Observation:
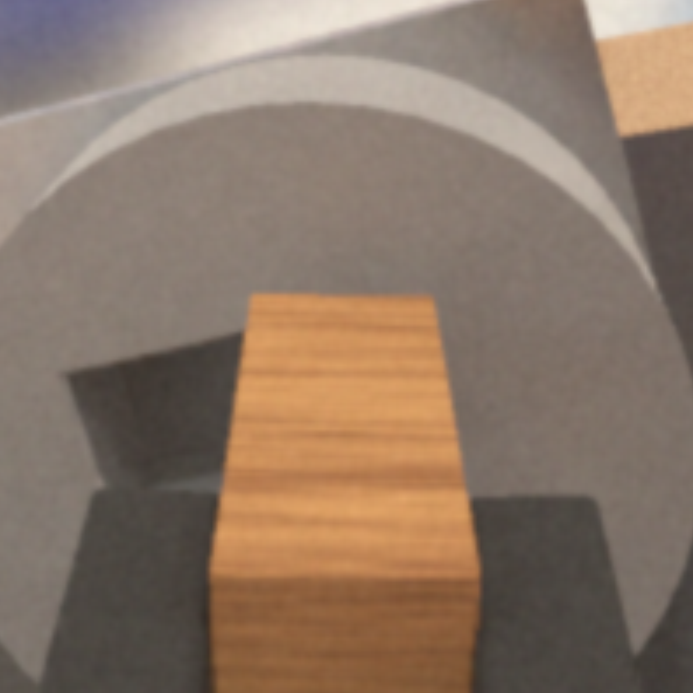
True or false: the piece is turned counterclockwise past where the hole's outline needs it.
False
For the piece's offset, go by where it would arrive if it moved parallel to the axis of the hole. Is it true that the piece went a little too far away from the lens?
No
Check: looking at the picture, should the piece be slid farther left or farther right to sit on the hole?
Farther left
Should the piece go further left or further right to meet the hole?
left
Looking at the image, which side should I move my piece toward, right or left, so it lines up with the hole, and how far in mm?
Left, 14.6 mm
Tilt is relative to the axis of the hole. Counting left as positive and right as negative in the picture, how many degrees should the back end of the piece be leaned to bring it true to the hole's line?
3.0°
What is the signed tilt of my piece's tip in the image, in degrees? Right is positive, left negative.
-3.0°
